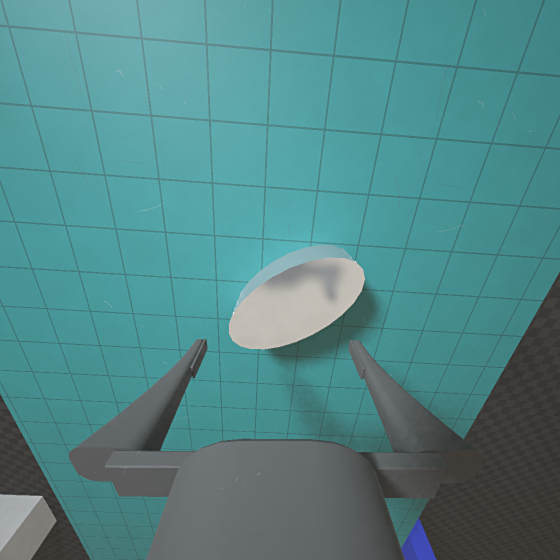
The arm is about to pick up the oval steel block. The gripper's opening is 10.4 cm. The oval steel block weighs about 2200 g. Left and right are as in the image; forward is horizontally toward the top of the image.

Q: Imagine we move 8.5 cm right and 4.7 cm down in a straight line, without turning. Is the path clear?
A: No
